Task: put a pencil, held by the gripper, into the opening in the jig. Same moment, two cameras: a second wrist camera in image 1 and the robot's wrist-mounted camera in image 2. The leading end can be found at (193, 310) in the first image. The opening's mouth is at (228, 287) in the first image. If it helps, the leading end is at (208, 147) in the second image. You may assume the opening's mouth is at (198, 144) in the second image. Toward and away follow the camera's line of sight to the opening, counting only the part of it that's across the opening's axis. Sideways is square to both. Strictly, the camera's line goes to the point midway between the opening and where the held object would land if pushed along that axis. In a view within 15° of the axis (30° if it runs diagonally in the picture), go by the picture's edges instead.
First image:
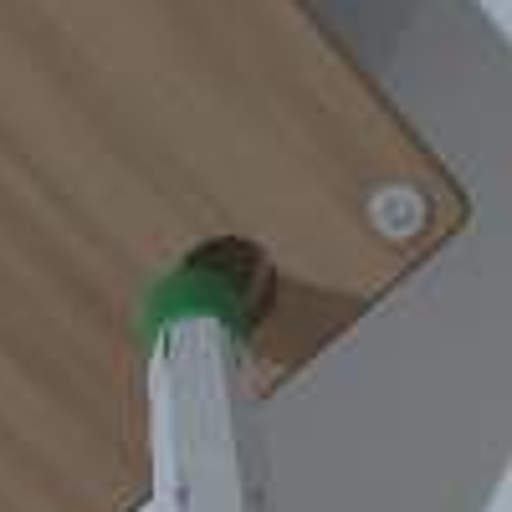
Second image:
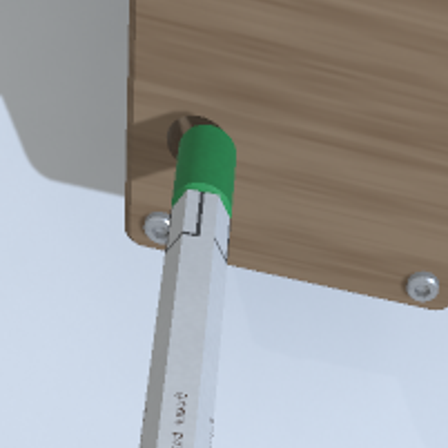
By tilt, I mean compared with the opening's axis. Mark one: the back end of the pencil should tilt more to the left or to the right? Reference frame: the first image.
right
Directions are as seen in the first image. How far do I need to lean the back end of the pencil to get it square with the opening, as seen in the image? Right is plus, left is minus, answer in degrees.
6°
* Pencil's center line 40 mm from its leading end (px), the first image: (212, 479)
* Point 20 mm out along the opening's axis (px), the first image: (271, 355)
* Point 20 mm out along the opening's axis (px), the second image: (175, 251)
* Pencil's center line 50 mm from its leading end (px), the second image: (177, 429)
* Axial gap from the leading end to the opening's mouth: 4.0 mm
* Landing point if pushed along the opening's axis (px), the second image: (212, 127)
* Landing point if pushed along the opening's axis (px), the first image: (185, 297)
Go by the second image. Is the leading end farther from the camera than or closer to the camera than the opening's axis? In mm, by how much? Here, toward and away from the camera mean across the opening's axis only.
Closer, 3.2 mm
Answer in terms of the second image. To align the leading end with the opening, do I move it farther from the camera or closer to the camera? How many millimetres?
Farther, 3.2 mm
